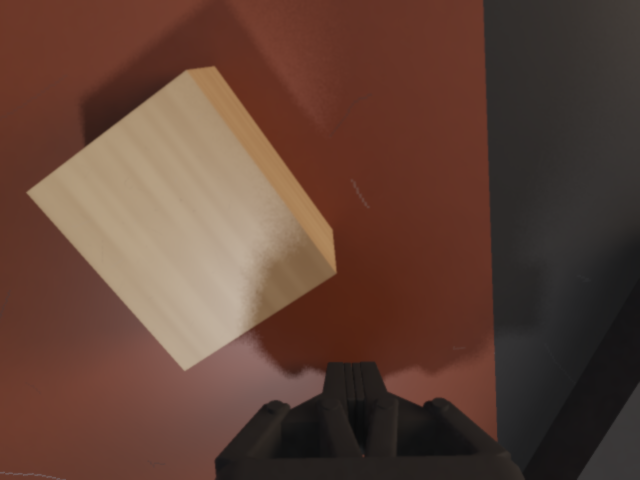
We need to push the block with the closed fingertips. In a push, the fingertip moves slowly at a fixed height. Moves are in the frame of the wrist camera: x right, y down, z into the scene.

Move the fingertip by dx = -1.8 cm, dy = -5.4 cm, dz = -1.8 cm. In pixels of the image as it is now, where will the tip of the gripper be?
(294, 221)

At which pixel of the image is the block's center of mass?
(200, 213)

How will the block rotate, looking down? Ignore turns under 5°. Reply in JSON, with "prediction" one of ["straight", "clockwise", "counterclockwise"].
{"prediction": "counterclockwise"}

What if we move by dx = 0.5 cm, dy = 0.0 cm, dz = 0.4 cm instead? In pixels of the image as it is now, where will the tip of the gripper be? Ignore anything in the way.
(366, 385)

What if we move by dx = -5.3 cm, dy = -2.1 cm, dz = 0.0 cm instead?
(190, 325)

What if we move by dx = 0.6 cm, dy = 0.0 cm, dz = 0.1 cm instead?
(369, 388)
